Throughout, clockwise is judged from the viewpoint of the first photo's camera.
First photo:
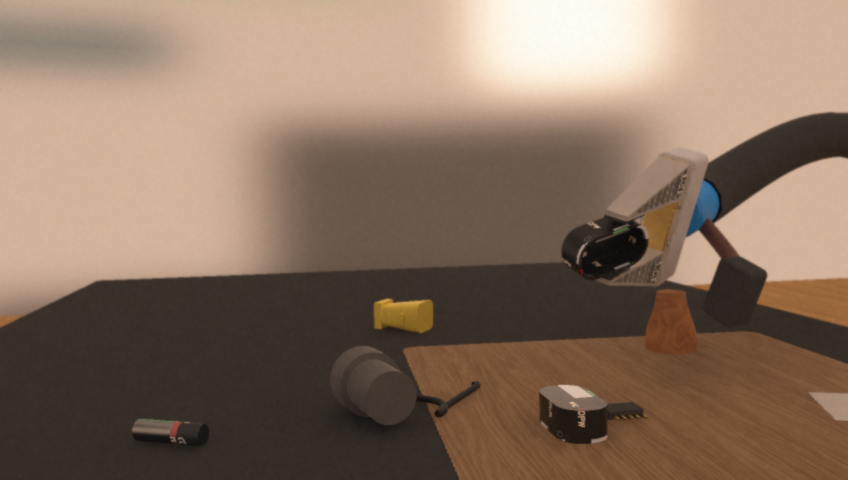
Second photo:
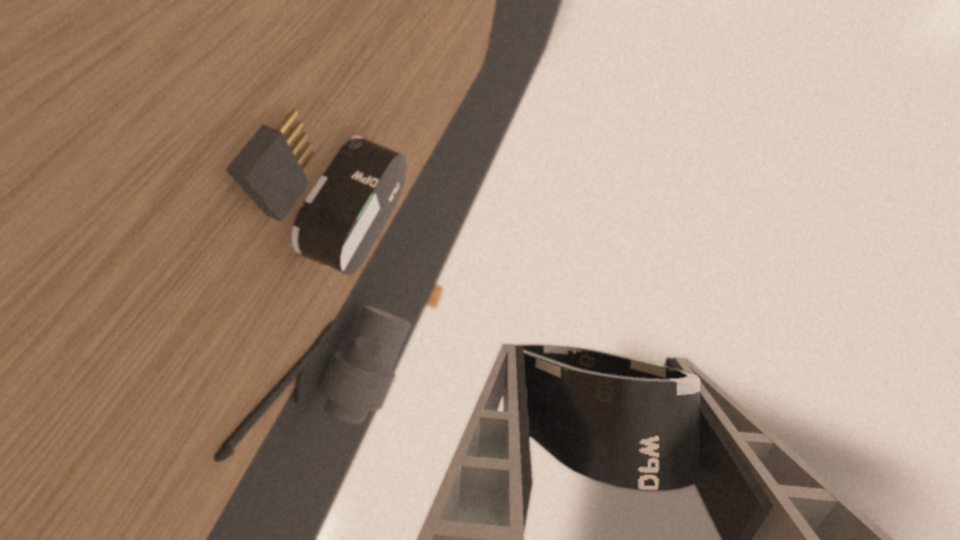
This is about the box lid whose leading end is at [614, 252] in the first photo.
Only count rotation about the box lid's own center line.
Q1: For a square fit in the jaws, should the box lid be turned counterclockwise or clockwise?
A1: clockwise
